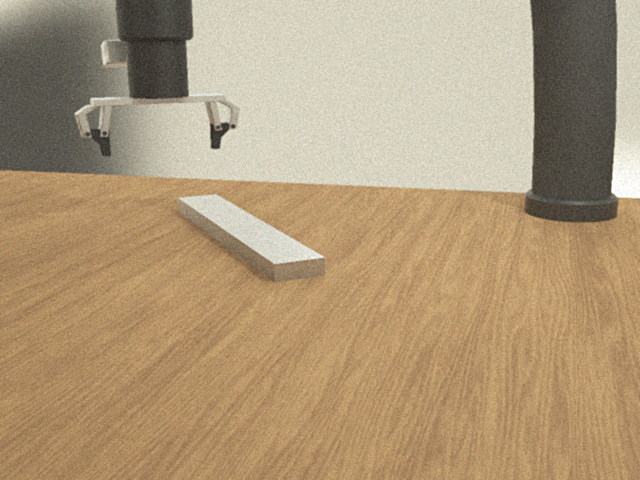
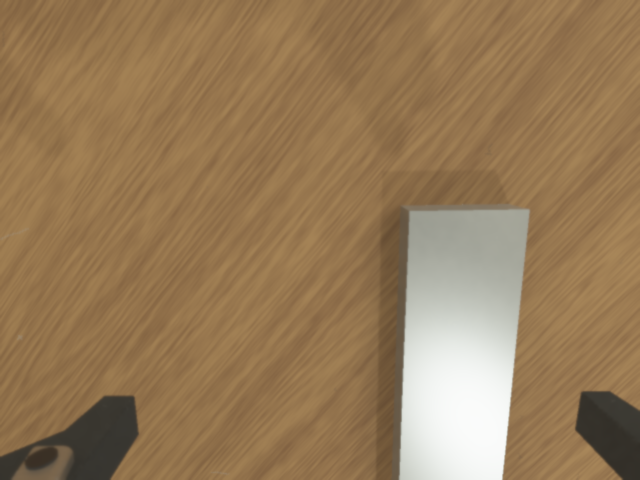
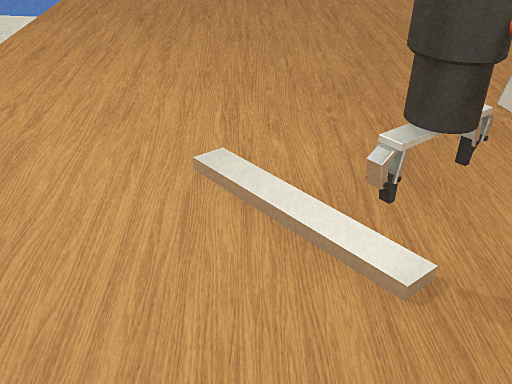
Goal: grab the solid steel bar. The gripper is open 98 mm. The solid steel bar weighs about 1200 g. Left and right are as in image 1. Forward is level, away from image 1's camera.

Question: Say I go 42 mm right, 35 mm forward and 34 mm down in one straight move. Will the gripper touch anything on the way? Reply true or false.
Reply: false
